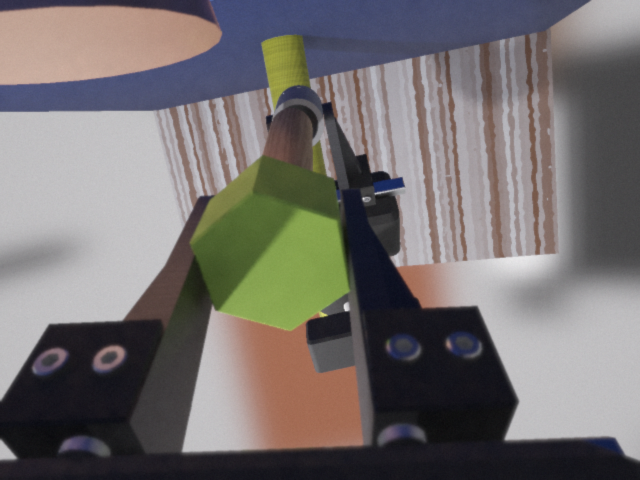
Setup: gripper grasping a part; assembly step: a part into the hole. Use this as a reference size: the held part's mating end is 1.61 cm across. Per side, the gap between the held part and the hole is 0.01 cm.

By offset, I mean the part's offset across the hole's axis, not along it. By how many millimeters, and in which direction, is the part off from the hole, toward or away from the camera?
0.6 mm away from the camera

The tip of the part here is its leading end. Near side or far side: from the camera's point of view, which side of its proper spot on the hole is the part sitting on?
Far side

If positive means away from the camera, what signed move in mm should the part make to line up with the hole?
-0.6 mm

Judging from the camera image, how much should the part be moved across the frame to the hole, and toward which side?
2.3 mm toward the right

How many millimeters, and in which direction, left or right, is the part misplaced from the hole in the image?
2.3 mm, left
